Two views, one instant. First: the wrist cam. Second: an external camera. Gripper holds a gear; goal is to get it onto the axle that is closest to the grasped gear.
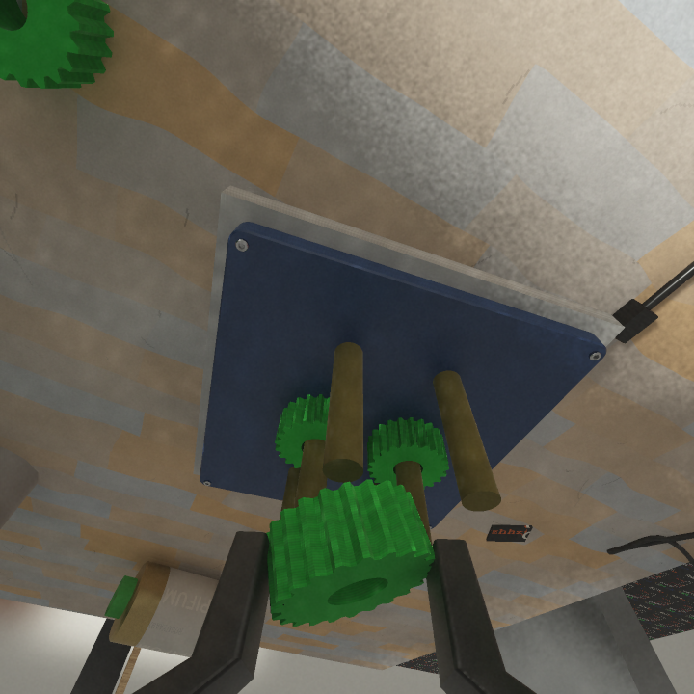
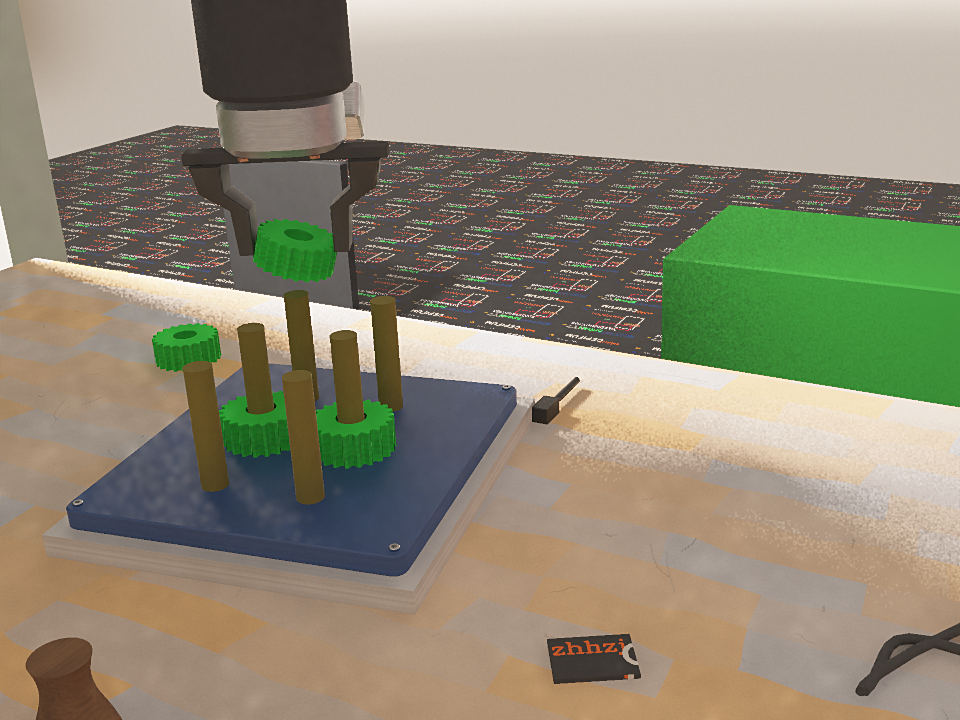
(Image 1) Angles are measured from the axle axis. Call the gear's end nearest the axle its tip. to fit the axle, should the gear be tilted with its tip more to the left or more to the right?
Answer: right
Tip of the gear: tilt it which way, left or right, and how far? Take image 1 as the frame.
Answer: 16.3° to the right
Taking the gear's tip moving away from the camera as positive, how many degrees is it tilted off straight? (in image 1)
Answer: -2.5°
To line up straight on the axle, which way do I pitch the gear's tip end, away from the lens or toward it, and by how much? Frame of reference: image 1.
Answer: Away from the lens, 2.5°
